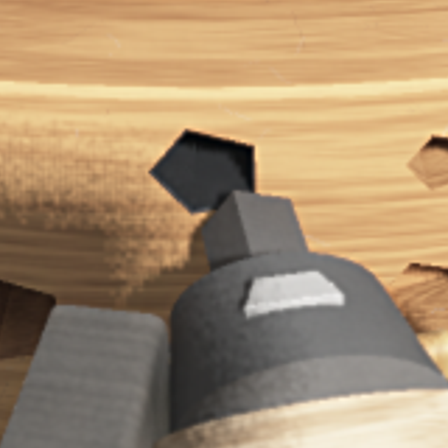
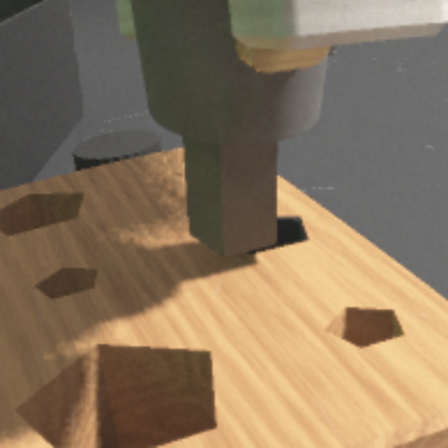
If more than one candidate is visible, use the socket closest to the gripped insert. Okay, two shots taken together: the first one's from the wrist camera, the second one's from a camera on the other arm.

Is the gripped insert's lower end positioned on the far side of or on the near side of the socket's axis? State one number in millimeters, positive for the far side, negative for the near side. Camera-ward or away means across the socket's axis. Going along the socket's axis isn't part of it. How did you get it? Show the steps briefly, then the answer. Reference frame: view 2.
View 2: tip at (235, 232), socket at (263, 231)
View 1: tip at (250, 222), socket at (207, 173)
Let g be the gap along the axis, d the offset away from view 2's camera, and s the offset to the right in view 2
s ≈ -4.3 mm
In view 2 it looks 0.2 mm out along the axis: 0.91 g + 0.41 d + 0.01 s = 0.2
In view 1 it looks 6.3 mm across the axis (right is positive): -0.96 d + 0.29 s = 6.3
Solving: g = 3.8 mm, d = -7.9 mm
Final answer: -7.9
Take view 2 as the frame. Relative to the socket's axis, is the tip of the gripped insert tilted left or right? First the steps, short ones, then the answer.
Tip at (235, 232)
30 mm back along its center line: (231, 49)
If it were straight, that would be at (220, 43)
The difference has a component of 11.6 px right
At about 7.28 px/mm, that's 11.6 / 7.28 = 1.6 mm
Its rear end leans asin(1.6 / 30) = 3° that way, so its tip points left
Final answer: left
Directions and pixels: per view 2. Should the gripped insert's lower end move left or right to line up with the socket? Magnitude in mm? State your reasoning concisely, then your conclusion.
Tip at (235, 232), socket at (263, 231)
Gap along the axis ≈ 3.8 mm
Pushed straight in, it lands at (237, 254)
Its miss has a component of 26.9 px left
Scale that way ≈ 6.19 px/mm
Offset = 26.9 / 6.19 = 4.3 mm
Final answer: right, 4.3 mm
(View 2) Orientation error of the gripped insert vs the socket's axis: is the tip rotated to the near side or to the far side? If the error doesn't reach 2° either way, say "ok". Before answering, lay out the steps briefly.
If it were straight, the gripped insert would be seen about 66° from end-on
It's seen about 58° from end-on
Its rear end leans 66 - 58 = 8° to the near side, so its tip points to the far side
Final answer: far side
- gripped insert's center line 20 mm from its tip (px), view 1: (276, 308)
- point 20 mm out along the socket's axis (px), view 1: (206, 257)
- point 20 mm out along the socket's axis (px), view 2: (255, 116)
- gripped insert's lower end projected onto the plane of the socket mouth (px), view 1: (249, 207)
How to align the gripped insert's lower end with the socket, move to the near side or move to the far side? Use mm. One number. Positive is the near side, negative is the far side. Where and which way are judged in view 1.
6.6
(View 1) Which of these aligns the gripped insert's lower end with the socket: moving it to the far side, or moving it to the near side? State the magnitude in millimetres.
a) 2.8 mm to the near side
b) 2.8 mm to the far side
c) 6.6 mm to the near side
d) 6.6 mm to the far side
c
